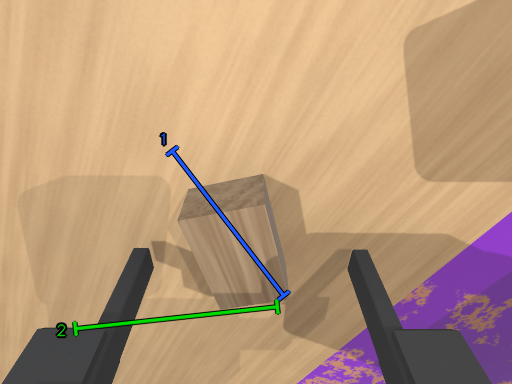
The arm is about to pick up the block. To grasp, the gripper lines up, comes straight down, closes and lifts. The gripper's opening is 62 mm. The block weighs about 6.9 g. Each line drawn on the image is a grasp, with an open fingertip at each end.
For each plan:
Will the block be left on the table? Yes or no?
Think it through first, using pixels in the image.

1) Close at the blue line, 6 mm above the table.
Open fingertips: (172, 150) and (283, 295)
Way in: clear.
The fingers overlap it by 8 mm from their tips.
Width at the pads: 38 mm
Once gripped, the pads press on it about 15° from head-on.
Weight: about 6.9 g
Center of mass: (240, 245), 1 mm horizontally from the middle of where it's gripped
The pads can hold that.
Answer: No
